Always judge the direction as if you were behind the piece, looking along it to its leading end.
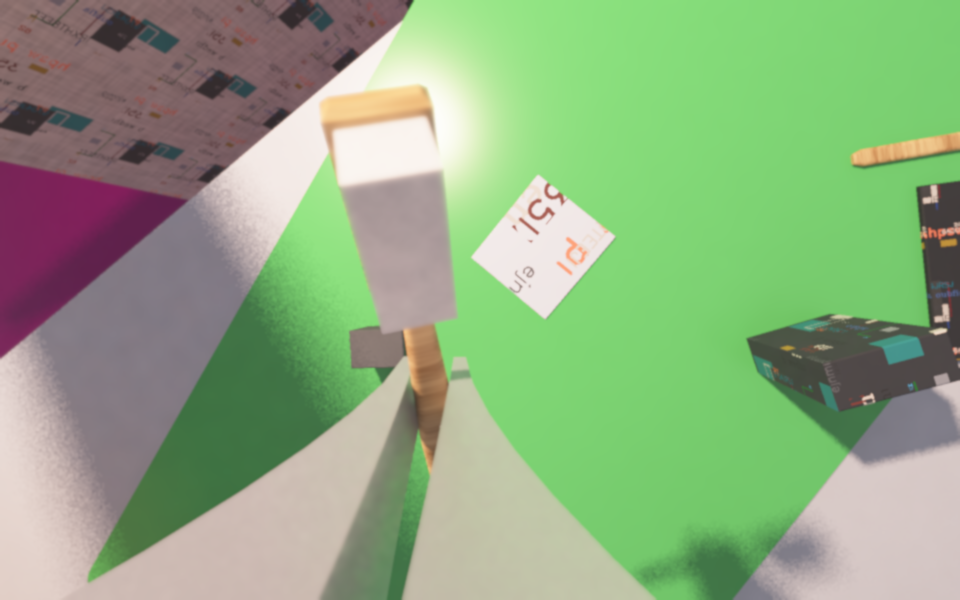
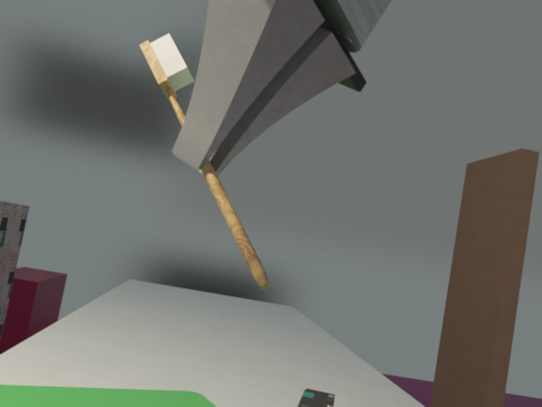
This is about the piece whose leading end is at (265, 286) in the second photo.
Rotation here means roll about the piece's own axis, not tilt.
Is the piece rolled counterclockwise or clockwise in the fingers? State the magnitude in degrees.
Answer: 15.2 deg counterclockwise
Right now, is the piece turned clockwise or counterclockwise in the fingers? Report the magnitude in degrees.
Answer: 15.2 deg counterclockwise
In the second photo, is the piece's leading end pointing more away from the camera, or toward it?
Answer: Toward
